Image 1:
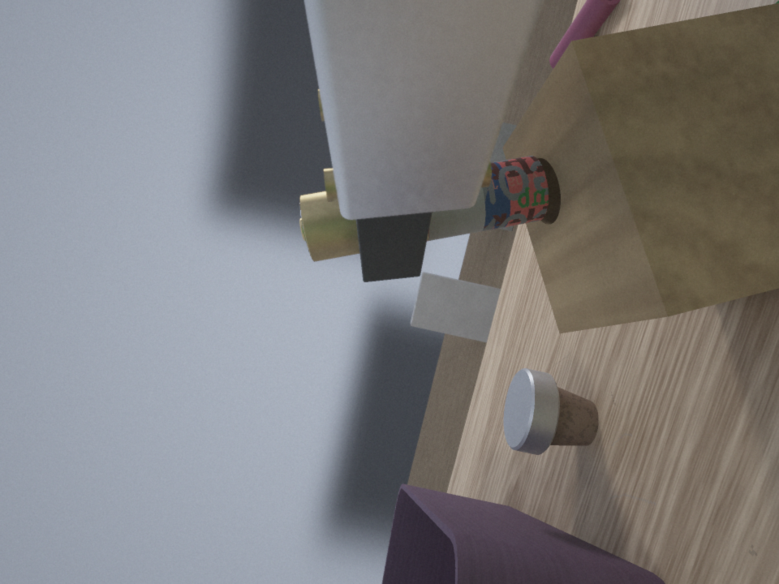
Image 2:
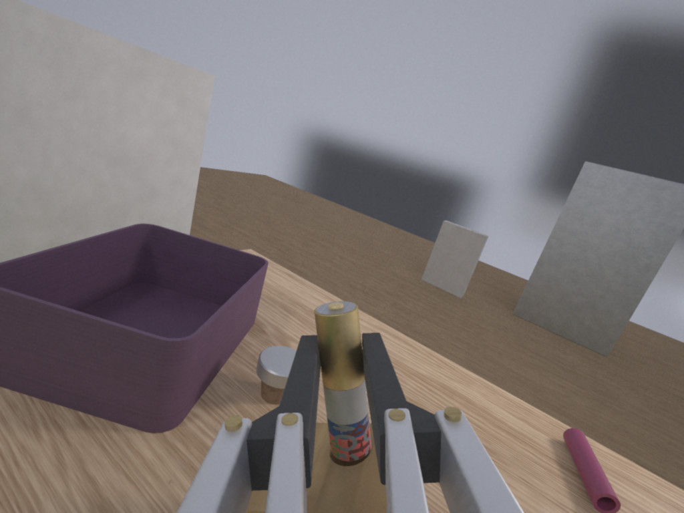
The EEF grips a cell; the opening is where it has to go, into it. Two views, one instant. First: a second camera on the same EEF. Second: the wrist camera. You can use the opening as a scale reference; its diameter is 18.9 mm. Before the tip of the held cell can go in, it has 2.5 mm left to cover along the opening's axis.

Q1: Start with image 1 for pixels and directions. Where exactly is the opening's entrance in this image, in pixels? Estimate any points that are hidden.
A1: [543, 191]

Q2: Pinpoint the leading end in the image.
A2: [535, 188]

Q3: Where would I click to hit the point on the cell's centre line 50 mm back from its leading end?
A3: [360, 219]

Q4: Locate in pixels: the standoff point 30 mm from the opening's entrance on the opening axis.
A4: [442, 213]

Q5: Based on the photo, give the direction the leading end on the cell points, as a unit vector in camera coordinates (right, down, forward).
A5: [0.98, -0.18, 0.05]

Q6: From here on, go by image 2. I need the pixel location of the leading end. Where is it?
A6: [351, 446]

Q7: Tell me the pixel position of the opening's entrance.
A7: [350, 449]

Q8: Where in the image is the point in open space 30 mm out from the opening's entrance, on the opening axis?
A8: [339, 390]

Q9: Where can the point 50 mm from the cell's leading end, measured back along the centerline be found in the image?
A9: [339, 341]

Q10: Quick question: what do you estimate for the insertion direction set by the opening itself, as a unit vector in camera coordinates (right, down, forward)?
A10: [0.16, 0.97, 0.20]

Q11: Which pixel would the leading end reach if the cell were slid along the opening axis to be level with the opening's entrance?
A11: [352, 451]

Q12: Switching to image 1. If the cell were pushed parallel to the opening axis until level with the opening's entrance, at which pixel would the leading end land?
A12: [543, 186]

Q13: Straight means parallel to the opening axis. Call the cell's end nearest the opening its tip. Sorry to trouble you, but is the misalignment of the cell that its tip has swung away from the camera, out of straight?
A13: No
